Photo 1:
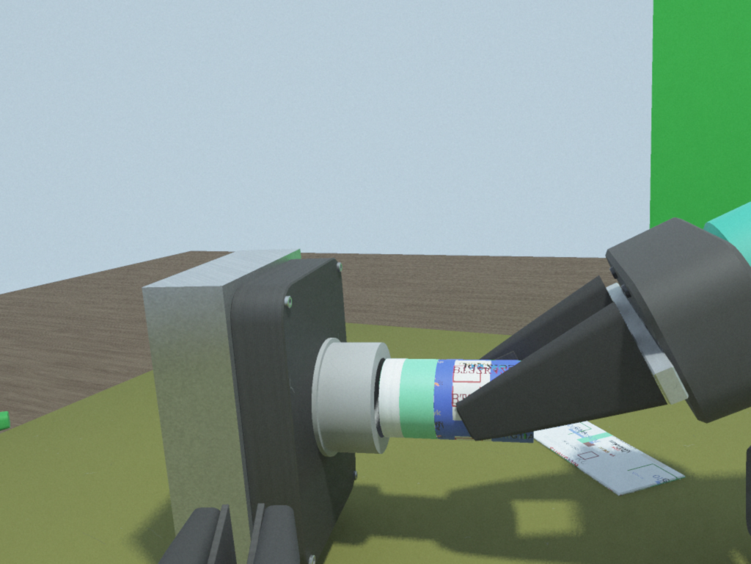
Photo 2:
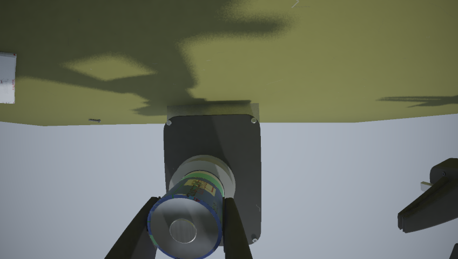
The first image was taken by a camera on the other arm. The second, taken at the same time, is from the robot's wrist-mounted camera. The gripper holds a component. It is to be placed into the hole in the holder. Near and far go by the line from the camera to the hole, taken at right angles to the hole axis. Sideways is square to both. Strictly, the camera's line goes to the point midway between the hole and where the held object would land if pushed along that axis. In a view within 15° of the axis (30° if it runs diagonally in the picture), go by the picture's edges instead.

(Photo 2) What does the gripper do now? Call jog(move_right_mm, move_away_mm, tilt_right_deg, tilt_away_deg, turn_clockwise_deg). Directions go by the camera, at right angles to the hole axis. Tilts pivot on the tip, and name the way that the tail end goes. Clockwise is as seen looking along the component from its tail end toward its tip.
jog(-0.1, 0.0, 0, 0, 0)
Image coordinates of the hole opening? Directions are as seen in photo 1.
(382, 397)
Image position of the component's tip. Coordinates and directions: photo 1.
(386, 397)
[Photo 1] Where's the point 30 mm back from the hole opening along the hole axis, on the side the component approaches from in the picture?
(453, 398)
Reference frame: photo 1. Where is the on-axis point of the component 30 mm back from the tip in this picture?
(456, 399)
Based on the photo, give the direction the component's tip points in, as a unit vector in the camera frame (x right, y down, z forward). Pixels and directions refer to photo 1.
[-0.97, 0.01, 0.23]
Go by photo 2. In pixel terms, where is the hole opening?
(200, 193)
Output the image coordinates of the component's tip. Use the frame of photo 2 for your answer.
(200, 193)
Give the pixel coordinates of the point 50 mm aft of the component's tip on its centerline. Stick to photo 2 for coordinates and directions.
(187, 220)
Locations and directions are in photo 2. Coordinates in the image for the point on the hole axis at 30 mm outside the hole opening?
(194, 206)
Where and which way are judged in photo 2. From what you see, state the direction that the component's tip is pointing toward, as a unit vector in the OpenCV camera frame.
[-0.01, 0.04, 1.00]
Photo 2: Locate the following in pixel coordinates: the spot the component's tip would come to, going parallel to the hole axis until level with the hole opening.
(200, 193)
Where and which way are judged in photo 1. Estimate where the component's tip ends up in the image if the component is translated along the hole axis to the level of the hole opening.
(382, 397)
